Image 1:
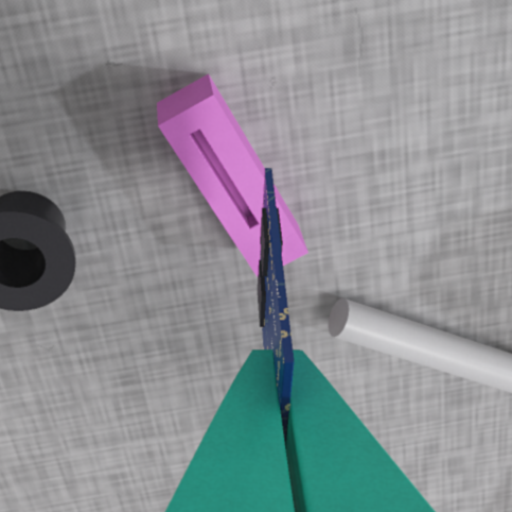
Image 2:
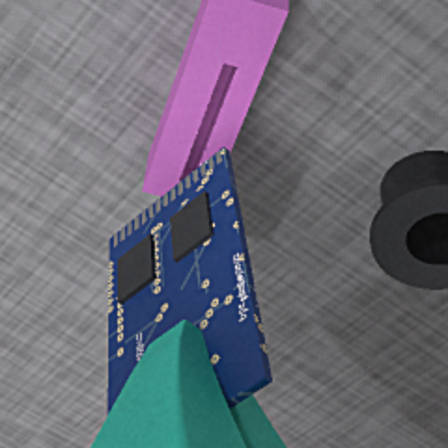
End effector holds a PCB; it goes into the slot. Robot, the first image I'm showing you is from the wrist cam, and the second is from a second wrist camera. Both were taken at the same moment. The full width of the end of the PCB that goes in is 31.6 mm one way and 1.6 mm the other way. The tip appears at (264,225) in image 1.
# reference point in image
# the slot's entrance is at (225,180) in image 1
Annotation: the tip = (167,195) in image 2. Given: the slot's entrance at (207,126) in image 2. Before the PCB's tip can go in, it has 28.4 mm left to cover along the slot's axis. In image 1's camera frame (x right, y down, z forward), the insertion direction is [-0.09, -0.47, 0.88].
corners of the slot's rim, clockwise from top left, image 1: (189,134), (199,129), (259,224), (249,229)
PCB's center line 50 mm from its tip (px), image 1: (280,398)
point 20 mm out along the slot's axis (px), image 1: (234,219)
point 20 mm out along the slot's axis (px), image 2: (202,180)
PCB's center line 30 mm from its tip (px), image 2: (175,304)
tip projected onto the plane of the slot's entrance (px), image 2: (178,117)
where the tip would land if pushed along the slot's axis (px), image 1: (248,169)
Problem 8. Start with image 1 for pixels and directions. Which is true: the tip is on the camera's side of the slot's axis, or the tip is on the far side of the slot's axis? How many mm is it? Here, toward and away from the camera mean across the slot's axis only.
camera's side, 1.6 mm
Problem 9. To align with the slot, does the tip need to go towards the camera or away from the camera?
away
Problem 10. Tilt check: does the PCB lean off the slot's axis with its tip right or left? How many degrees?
right, 6°
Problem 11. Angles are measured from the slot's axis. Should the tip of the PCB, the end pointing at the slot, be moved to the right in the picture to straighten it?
No
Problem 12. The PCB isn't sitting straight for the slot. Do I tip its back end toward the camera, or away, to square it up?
Toward
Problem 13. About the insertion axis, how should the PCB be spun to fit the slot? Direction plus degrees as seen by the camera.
CCW 29°
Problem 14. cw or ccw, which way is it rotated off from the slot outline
cw
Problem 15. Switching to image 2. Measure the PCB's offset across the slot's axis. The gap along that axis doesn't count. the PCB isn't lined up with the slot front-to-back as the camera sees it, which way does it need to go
back, away from the camera
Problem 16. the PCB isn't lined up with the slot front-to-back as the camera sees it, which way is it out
forward, toward the camera
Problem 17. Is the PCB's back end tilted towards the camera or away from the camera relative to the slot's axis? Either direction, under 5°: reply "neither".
neither
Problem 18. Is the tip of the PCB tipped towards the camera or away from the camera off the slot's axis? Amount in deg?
away, 1°
